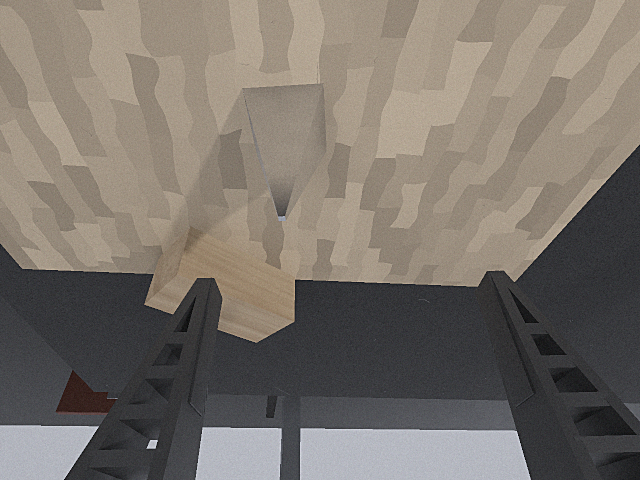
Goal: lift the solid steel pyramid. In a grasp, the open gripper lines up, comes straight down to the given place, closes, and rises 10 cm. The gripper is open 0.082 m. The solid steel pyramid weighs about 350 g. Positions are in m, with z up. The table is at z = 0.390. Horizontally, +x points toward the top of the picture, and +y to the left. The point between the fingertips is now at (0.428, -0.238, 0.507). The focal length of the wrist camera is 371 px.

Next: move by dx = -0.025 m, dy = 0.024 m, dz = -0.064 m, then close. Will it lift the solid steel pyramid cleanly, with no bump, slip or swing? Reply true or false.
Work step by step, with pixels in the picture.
Open fingertips: (198, 204) and (371, 200)
Their height above the table: 0.054 m
Way in: clear.
The fingers overlap it by 0.014 m from their tips.
Width at the pads: 0.012 m
Once gripped, the pads press on it about 15° from head-on.
Weight: about 350 g
Center of mass: (286, 143), 0.005 m horizontally from the middle of where it's gripped
The pads can hold that.
Answer: true

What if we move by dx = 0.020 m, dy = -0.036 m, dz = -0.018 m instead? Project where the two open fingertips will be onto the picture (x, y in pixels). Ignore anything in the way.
(331, 199) and (599, 193)

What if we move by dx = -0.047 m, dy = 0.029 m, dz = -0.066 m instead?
(200, 231) and (357, 228)

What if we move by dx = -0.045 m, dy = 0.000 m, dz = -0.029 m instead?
(249, 289) and (428, 284)

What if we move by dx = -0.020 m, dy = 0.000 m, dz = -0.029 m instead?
(239, 255) and (442, 250)

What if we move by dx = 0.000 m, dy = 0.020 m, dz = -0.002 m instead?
(155, 283) and (414, 277)

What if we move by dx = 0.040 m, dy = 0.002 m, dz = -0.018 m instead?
(190, 145) and (502, 138)

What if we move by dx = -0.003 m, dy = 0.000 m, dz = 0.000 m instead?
(220, 293) and (477, 287)

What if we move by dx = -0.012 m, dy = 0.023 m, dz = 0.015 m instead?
(144, 353) and (409, 346)
